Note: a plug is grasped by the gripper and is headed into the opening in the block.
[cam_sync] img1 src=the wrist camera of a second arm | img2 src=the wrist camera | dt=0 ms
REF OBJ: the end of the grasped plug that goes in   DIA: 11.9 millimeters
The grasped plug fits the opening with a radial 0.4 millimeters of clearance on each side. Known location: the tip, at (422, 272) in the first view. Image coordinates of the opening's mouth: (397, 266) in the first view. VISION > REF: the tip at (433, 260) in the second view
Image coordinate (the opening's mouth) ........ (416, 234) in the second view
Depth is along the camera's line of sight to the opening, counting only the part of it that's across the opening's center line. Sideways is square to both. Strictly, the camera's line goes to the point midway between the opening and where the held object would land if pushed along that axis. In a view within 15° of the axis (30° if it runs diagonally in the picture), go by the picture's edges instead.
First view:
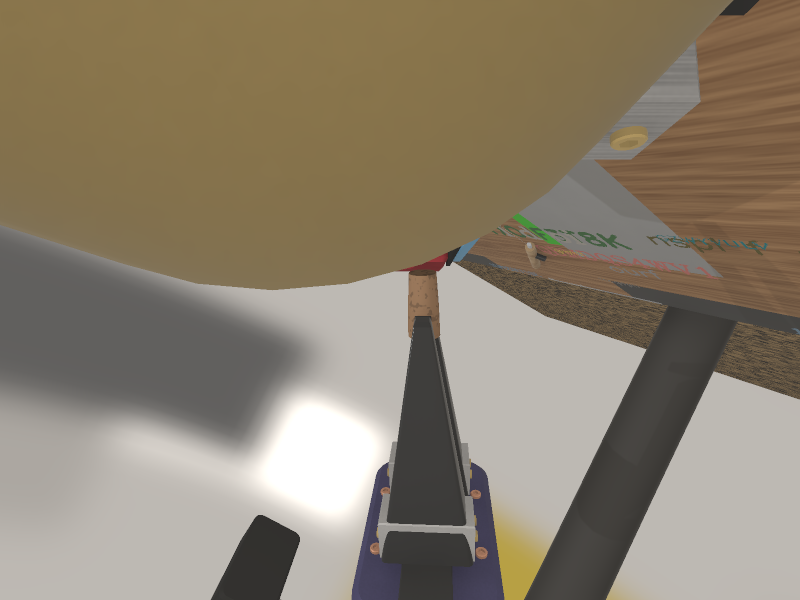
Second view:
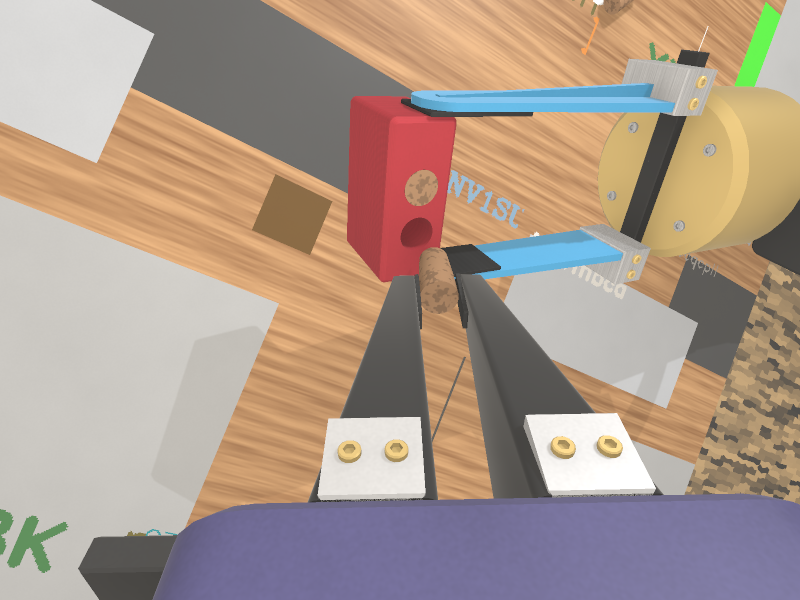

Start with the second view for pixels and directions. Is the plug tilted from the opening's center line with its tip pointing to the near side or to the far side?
far side
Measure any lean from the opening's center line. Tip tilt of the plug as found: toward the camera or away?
As found, the tip is tilted 16.7° away from the camera.
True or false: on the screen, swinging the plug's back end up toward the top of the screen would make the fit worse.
False
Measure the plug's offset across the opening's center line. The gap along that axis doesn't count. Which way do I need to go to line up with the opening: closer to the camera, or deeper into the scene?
Closer to the camera.
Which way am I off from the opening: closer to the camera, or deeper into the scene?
Deeper into the scene.
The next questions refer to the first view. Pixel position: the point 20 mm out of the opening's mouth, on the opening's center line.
(397, 317)
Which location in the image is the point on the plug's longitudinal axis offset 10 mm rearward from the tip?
(423, 297)
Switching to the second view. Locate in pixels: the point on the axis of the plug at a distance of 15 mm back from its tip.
(436, 281)
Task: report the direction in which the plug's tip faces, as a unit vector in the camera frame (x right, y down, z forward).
[-0.02, -0.55, 0.83]
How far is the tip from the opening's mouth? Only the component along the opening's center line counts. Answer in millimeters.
3.4 mm
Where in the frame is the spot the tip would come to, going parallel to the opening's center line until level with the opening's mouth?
(429, 256)
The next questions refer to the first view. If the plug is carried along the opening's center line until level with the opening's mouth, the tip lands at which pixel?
(422, 263)
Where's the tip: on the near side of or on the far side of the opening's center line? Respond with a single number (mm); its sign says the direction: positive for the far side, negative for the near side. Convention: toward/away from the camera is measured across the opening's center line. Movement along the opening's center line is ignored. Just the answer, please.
-6.0
